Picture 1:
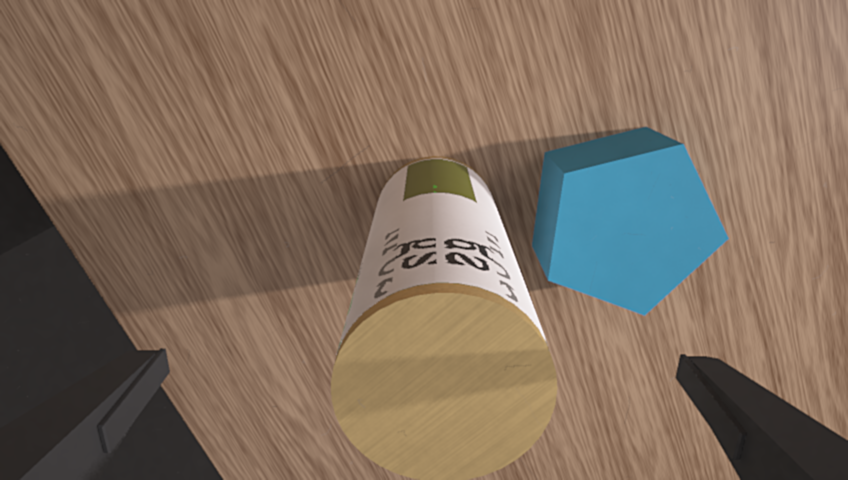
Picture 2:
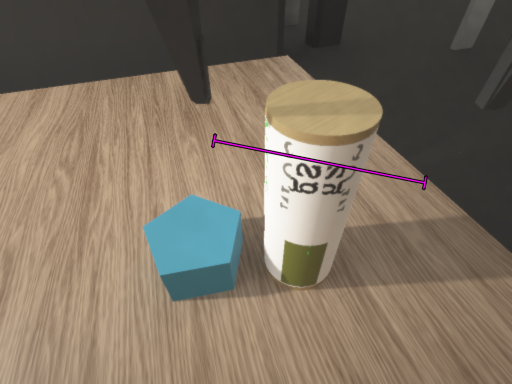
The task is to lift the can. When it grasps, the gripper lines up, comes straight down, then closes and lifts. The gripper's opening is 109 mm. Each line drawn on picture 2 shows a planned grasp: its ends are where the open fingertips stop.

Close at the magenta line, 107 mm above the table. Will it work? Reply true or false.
true
